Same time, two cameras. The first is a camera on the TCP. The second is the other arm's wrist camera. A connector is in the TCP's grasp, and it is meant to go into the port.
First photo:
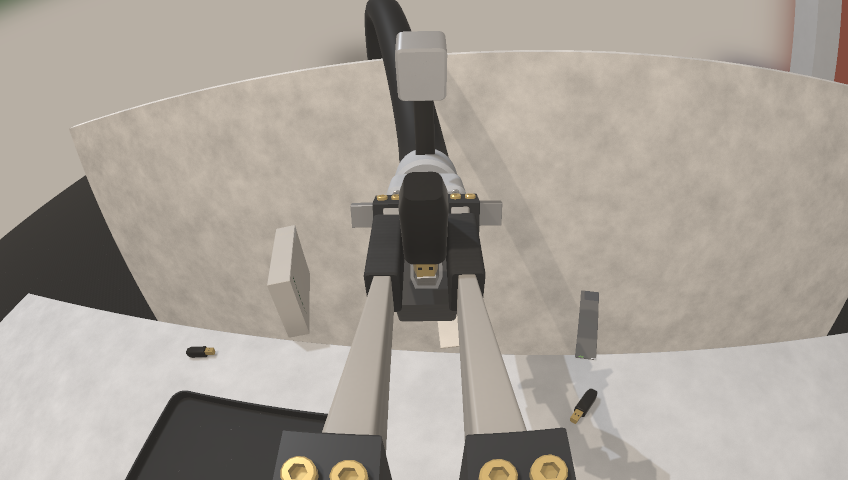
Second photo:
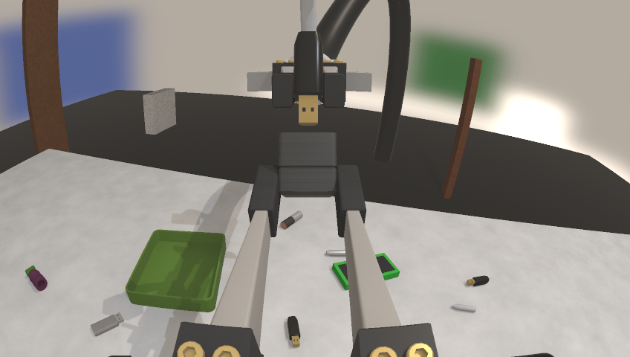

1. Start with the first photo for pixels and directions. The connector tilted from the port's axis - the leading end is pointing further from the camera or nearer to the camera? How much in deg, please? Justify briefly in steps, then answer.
If it were straight, the connector would be seen about 21° from end-on
It's seen about 29° from end-on
Its rear end leans 29 - 21 = 8° further from the camera, so its leading end points nearer to the camera
Answer: 8° nearer
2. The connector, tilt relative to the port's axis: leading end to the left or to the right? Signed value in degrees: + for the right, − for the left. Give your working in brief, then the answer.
Leading end at (425, 267)
30 mm back along its center line: (423, 213)
If it were straight, that would be at (424, 225)
The difference has a component of 0.0 px to the left
At about 3.77 px/mm, that's 0.0 / 3.77 = 0.0 mm
Its rear end leans asin(0.0 / 30) = 0° that way
Answer: 0
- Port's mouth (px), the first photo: (426, 274)
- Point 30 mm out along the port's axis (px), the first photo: (425, 236)
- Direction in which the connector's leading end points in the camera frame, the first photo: [0.03, 0.55, 0.84]
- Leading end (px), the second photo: (308, 124)
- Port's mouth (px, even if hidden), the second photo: (307, 139)
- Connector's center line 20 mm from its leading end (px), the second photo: (308, 79)
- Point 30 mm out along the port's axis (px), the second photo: (308, 74)
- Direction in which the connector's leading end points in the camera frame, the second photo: [0.00, 1.00, 0.00]
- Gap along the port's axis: 6.4 mm
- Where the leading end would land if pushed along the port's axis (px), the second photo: (308, 138)
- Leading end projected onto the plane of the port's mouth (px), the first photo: (425, 273)
